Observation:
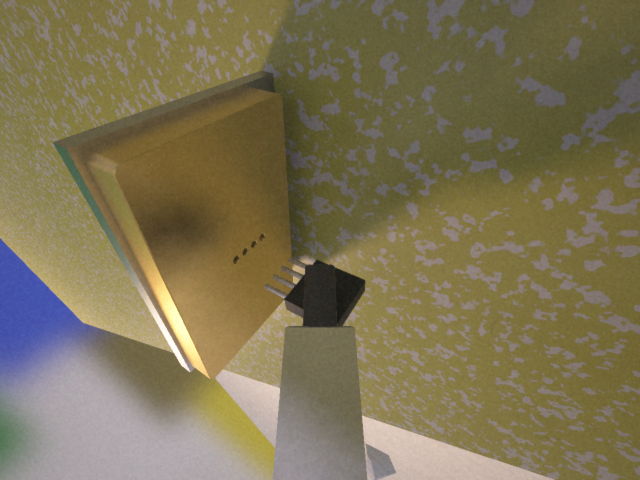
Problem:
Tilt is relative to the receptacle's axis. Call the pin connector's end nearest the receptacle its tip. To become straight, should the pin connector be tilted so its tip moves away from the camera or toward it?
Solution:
It should be tilted so its tip moves toward the camera.

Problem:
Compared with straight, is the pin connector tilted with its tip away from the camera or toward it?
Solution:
It's tilted with its tip away from the camera.

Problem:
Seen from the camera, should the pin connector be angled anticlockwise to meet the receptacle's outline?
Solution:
No

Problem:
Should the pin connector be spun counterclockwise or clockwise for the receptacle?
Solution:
Clockwise

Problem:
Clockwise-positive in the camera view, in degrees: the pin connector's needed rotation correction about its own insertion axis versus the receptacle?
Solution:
4°

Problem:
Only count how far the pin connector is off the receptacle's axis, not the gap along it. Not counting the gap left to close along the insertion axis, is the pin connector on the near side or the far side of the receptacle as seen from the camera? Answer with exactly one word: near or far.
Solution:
far

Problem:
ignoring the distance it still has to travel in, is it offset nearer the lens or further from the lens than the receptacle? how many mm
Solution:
further from the lens, 2.4 mm

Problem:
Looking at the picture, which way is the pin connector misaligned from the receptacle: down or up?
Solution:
Down

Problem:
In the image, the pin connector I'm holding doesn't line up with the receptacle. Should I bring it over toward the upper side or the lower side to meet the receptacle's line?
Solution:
upper

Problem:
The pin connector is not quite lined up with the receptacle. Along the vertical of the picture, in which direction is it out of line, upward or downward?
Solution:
Downward

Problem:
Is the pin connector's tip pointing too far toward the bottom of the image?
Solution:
Yes

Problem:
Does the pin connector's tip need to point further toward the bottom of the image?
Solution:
No
